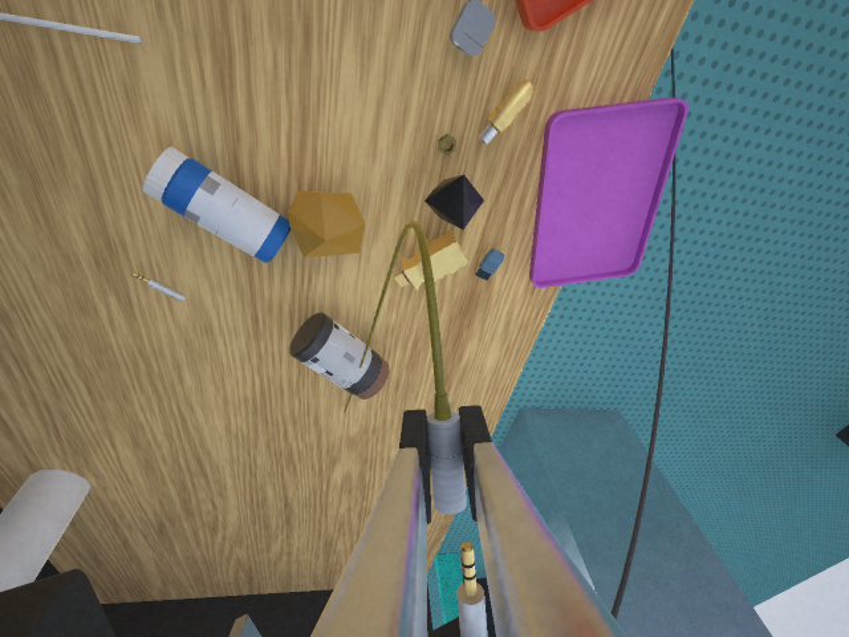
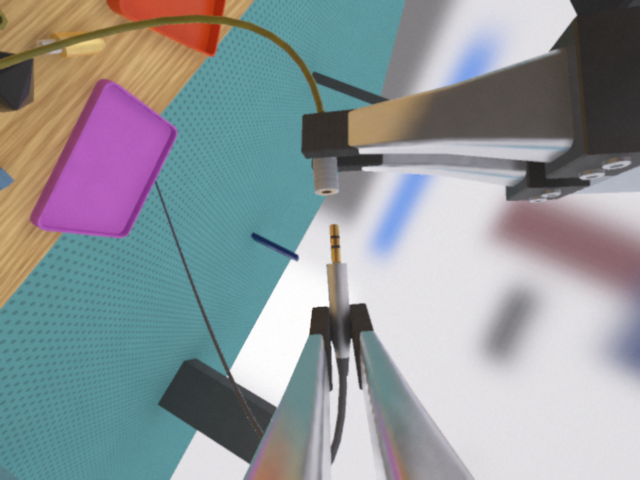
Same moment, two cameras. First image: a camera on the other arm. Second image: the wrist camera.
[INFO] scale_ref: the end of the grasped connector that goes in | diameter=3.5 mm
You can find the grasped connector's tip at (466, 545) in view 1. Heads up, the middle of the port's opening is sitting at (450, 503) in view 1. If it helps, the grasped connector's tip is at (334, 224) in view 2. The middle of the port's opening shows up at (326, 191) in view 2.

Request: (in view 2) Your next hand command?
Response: Move the grasped connector 2 mm left and 3 mm to the near side. Then guide it straight in.
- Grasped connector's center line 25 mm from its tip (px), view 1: (473, 628)
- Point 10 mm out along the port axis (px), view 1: (453, 538)
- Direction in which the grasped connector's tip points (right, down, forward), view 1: [-0.09, -0.99, -0.13]
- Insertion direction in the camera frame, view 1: [-0.09, -0.99, -0.13]
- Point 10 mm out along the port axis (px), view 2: (328, 219)
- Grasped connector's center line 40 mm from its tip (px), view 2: (341, 339)
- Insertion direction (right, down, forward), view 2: [-0.05, -0.99, 0.13]
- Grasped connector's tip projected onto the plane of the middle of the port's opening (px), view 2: (332, 194)
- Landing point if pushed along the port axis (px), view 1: (463, 506)
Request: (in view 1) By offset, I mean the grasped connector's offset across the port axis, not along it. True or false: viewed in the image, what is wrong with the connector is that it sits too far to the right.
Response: True
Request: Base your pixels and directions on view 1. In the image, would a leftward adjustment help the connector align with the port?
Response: Yes
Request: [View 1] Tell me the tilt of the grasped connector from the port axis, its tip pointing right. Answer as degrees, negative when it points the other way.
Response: 0
